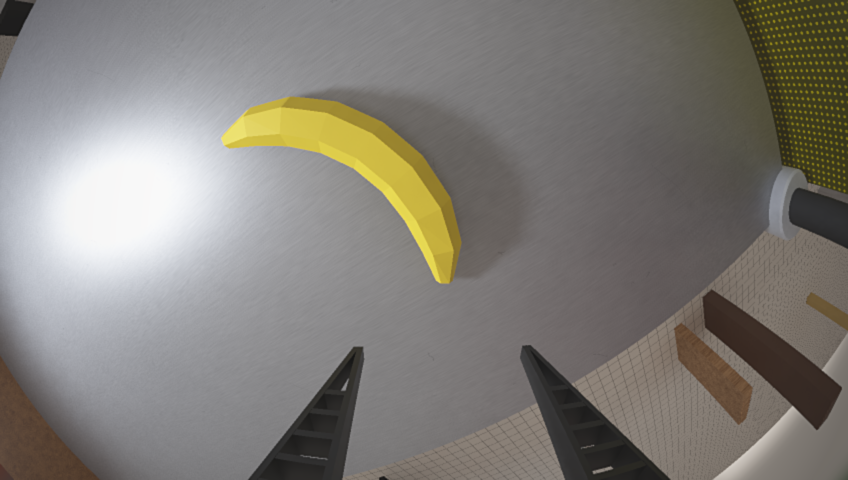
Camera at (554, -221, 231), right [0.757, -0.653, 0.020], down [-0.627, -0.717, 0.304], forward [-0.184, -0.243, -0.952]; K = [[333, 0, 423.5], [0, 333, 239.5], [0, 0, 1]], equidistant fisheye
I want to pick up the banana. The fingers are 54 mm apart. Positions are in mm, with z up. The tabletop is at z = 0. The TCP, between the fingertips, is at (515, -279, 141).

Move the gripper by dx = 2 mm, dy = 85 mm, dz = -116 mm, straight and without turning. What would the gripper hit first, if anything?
The banana

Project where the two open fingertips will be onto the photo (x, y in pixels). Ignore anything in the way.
(302, 146) and (386, 144)
